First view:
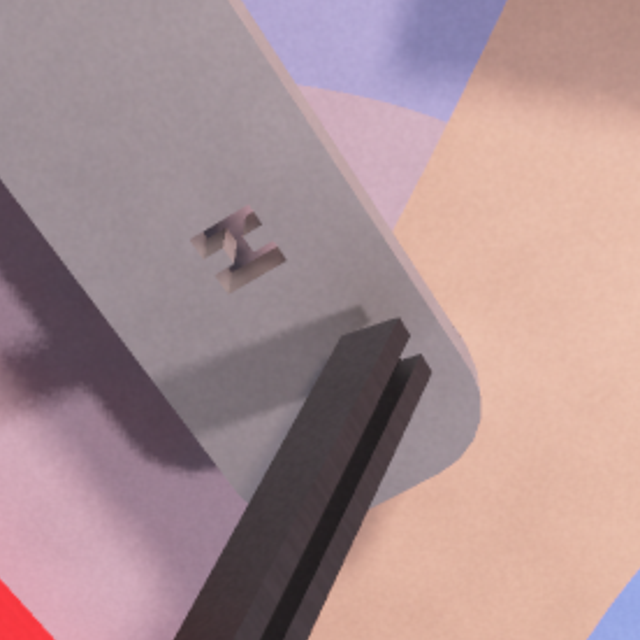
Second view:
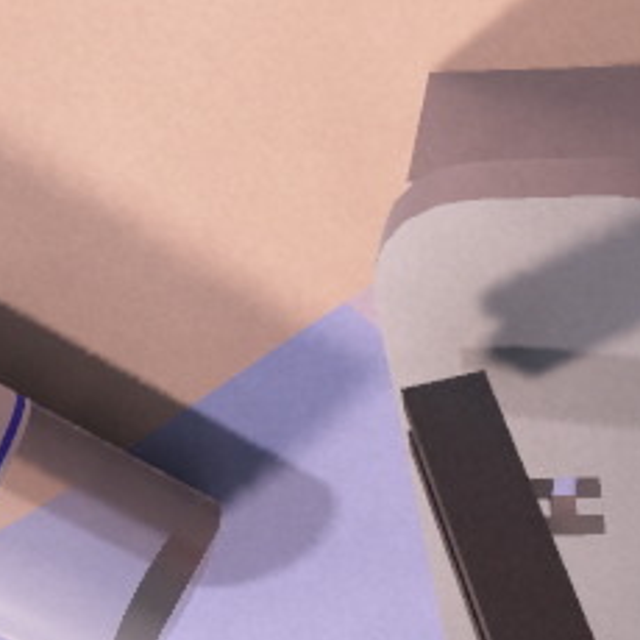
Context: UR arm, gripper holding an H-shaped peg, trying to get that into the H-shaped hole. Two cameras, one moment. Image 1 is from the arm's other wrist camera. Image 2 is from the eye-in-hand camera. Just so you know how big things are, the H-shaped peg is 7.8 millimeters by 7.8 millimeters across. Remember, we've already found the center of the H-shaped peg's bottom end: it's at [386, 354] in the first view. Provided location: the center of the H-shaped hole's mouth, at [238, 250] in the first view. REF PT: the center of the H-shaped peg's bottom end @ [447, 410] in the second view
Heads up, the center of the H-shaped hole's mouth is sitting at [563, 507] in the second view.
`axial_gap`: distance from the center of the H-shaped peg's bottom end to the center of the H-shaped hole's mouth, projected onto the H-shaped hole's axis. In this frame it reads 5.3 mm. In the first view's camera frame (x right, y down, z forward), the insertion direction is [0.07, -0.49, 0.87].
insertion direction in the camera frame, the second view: [0.00, -0.70, 0.71]
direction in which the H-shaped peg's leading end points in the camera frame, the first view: [0.37, -0.59, 0.72]
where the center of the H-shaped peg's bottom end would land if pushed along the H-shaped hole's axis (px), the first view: [385, 333]

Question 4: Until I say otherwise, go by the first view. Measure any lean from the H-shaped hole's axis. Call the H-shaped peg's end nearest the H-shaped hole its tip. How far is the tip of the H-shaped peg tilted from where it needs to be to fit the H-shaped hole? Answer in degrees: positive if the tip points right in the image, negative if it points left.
+17°

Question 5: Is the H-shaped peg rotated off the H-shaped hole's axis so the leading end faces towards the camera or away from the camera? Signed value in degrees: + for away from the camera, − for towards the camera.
-10

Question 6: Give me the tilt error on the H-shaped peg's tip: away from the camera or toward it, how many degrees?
Toward the camera, 10°
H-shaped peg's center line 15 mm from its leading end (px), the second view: [488, 519]
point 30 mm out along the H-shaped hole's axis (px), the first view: [220, 374]
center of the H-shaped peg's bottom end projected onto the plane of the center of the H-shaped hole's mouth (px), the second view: [452, 374]

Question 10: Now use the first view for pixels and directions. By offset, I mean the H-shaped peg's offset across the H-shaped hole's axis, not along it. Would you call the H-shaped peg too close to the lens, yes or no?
No

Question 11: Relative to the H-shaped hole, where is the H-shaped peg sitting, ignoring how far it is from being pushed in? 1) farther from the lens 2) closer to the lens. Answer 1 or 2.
1
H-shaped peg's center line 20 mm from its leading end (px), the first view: [331, 462]

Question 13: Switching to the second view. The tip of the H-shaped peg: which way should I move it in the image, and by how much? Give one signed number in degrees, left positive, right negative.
-20°

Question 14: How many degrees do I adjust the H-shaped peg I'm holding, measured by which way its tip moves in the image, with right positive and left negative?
20°
